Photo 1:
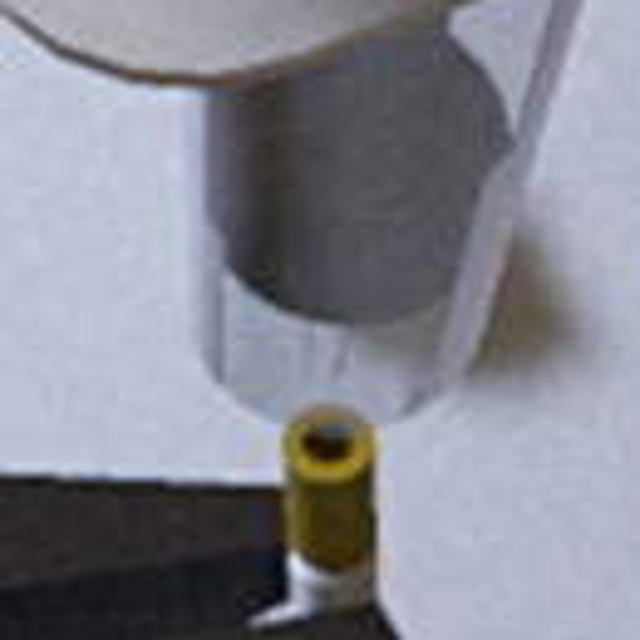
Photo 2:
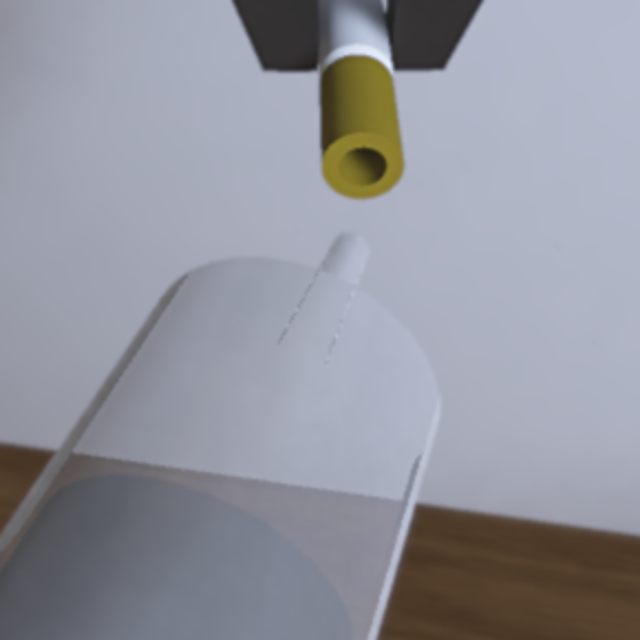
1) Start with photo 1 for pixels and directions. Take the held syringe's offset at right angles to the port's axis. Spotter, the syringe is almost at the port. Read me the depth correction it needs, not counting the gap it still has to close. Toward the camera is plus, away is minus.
-1.6 mm
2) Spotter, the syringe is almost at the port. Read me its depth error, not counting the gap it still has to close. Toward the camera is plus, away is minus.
+1.6 mm
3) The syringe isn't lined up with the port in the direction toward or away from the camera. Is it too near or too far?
Too near
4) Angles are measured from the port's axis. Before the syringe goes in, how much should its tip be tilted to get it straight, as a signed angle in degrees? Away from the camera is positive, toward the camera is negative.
-18°
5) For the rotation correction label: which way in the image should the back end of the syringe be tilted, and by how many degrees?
Left, 4°
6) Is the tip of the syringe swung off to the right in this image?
No.
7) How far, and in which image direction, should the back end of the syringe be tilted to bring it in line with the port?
4° to the left
